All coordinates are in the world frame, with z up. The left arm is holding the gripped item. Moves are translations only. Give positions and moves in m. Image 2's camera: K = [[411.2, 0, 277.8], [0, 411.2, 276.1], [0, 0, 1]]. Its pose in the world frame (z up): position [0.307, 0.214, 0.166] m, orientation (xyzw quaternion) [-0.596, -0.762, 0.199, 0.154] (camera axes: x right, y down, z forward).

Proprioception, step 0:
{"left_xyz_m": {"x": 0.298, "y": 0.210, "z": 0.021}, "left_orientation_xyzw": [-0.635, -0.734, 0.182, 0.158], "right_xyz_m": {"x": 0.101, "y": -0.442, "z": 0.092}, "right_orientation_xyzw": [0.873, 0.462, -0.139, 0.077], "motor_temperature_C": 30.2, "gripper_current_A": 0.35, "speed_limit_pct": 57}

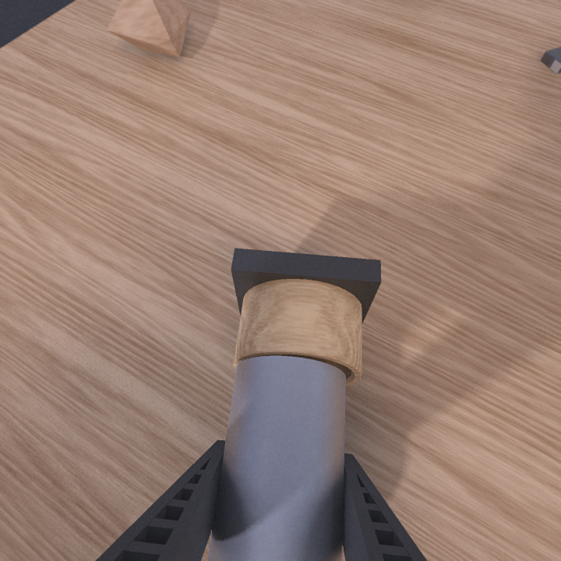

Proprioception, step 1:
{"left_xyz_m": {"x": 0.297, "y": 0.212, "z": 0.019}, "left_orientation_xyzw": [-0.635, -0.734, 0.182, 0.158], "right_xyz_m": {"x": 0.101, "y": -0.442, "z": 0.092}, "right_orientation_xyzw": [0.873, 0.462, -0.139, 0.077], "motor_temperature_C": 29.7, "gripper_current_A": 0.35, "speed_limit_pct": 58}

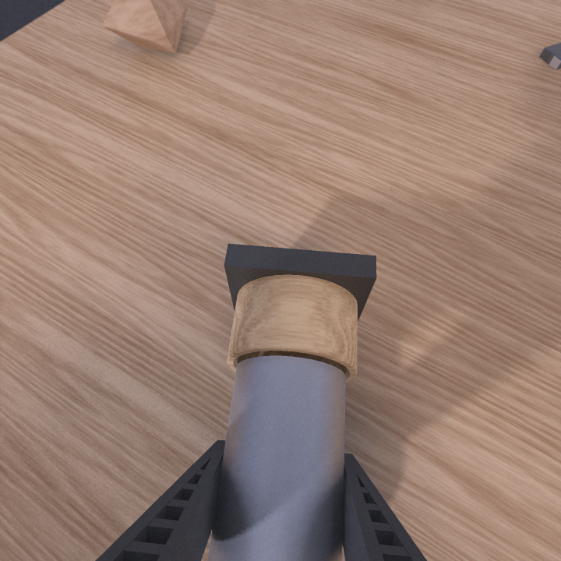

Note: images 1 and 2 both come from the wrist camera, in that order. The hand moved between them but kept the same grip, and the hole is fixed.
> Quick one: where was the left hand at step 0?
{"x": 0.298, "y": 0.210, "z": 0.021}
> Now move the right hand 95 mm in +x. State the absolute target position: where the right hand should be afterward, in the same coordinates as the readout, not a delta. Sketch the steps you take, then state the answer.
Now at {"x": 0.101, "y": -0.442, "z": 0.092}
Move by {"x": 0.095, "y": 0.000, "z": 0.000}
x: 0.101 + 0.095 = 0.196
y: -0.442 + 0.000 = -0.442
z: 0.092 + 0.000 = 0.092
Answer: {"x": 0.196, "y": -0.442, "z": 0.092}
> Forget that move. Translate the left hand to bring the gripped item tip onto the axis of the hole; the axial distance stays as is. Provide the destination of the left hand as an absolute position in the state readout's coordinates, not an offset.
{"x": 0.297, "y": 0.212, "z": 0.019}
